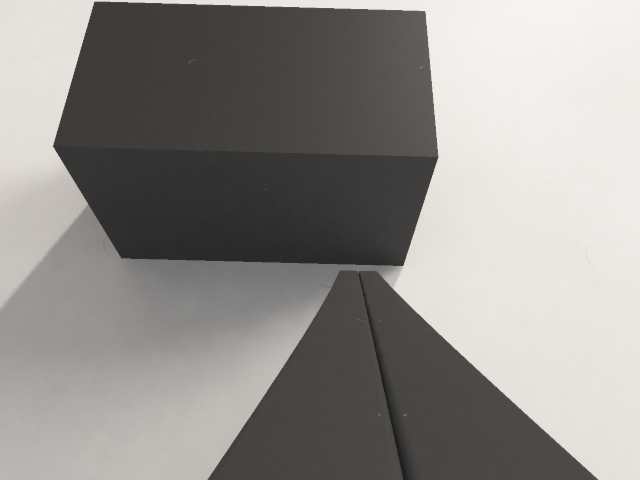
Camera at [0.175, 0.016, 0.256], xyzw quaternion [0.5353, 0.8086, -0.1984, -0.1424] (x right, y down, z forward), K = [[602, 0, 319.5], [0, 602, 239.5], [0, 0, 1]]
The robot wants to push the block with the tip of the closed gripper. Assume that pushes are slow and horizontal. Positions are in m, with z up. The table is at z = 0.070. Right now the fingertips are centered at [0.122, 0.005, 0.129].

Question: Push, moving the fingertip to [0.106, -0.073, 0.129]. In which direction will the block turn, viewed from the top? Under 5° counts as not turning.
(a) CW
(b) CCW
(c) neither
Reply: a
